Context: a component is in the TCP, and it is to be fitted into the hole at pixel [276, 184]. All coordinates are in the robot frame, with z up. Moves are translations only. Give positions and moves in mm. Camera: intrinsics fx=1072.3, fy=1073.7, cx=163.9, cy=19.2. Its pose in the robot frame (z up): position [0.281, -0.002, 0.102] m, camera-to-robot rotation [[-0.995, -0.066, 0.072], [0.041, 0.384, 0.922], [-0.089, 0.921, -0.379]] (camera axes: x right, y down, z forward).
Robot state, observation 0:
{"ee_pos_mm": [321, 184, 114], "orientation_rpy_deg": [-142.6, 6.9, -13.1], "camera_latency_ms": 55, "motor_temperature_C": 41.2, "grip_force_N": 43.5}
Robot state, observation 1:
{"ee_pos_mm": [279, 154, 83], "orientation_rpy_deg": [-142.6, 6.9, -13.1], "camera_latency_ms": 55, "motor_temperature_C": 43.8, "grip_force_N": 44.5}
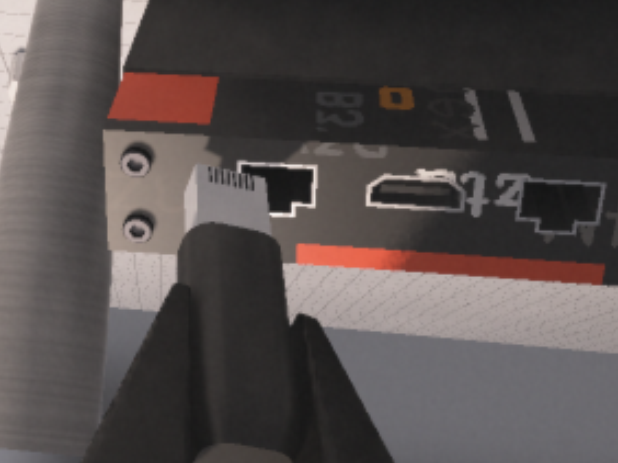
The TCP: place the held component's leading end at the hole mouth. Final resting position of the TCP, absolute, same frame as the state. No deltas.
[270, 159, 81]
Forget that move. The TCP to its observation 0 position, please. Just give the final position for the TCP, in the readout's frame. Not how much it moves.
[321, 184, 114]
